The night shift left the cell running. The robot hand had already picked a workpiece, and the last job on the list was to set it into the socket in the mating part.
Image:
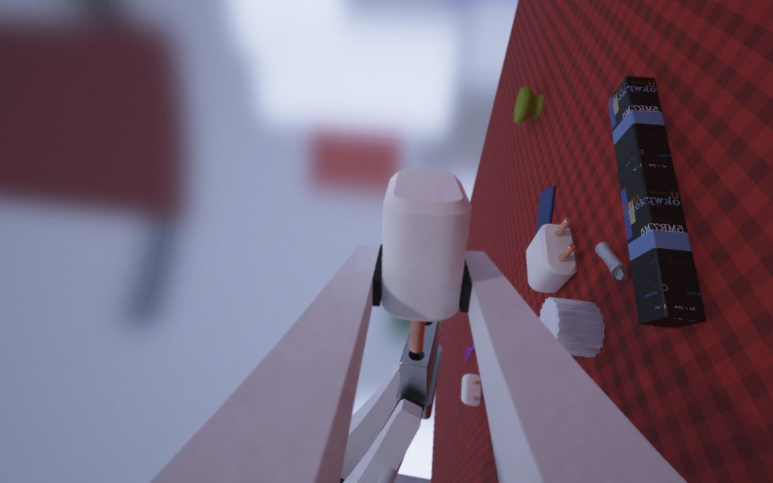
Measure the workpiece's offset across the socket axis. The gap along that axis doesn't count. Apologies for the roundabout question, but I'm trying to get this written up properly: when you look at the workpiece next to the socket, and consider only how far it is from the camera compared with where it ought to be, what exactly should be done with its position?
Move it farther from the camera
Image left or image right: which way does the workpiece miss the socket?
Image left
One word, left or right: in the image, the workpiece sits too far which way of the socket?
left
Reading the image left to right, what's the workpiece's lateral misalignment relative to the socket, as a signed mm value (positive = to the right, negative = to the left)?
-2 mm
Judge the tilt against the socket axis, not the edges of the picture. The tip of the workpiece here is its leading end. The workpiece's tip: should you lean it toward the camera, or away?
away
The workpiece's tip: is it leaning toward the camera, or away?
toward
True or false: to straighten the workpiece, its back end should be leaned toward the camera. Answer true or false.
true
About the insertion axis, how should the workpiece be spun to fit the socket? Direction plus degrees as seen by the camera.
CW 11°
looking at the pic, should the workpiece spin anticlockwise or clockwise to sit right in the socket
clockwise
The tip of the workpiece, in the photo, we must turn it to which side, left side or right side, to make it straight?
right
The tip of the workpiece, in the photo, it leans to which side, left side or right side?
left
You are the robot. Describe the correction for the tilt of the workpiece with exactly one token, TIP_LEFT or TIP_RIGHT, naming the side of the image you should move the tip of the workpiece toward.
TIP_RIGHT
